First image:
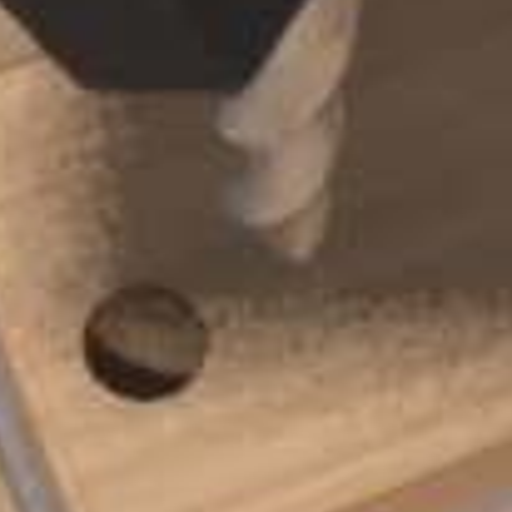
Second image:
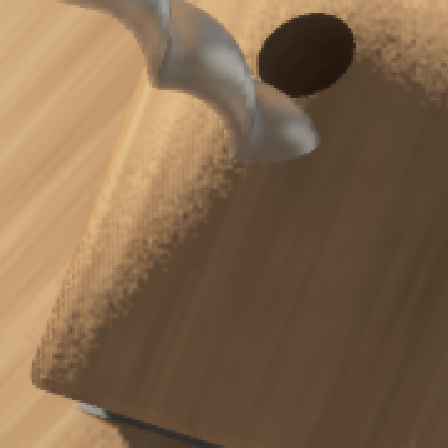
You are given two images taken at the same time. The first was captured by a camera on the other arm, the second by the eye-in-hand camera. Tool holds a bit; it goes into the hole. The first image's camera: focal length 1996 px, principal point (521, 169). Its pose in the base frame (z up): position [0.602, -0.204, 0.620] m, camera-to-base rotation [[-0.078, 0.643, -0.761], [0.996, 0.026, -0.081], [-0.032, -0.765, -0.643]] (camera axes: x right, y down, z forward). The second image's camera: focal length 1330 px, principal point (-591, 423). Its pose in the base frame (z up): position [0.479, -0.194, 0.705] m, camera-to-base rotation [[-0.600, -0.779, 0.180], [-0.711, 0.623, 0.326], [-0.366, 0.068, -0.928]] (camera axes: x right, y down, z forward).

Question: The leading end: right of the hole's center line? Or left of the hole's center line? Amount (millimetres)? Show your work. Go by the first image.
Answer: Leading end at (274, 219), hole at (145, 342)
Gap along the axis ≈ 8.0 mm
Pushed straight in, it lands at (267, 253)
Its miss has a component of 107.8 px right
Scale that way ≈ 11.04 px/mm
Offset = 107.8 / 11.04 = 9.8 mm
Answer: right, 9.8 mm
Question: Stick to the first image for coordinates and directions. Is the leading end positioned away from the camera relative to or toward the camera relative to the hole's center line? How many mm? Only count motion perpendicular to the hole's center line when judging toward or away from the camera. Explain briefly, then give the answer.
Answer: The first image: leading end at (274, 219), hole at (145, 342)
The second image: leading end at (278, 146), hole at (305, 55)
Let g be the gap along the axis, d the offset away from the first image's camera, and s the offset to the right in the first image
s ≈ 9.8 mm
In the first image it looks 11.6 mm out along the axis: 0.34 g + 0.94 d - 0.07 s = 11.6
In the second image it looks -6.8 mm out along the axis: 0.39 g - 0.92 d - 0.06 s = -6.8
Solving: g = 8.0 mm, d = 10.2 mm
Answer: away, 10.2 mm
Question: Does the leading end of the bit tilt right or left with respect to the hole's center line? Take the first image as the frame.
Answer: right
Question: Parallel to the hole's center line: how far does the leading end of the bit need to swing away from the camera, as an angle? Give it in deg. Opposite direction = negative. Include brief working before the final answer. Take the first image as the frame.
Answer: If it were straight, the bit would be seen about 24° from end-on
It's seen about 14° from end-on
Its rear end leans 24 - 14 = 10° toward the camera, so its leading end points away from the camera
Answer: -10
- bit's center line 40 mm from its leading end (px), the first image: (281, 78)
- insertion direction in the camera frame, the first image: [-0.19, 0.41, 0.89]
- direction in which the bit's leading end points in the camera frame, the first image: [-0.13, 0.27, 0.95]
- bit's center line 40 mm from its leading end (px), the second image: (143, 14)
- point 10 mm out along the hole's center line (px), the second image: (282, 33)
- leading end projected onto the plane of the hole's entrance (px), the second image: (297, 160)
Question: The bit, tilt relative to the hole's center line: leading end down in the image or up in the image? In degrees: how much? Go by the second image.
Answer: down, 9°
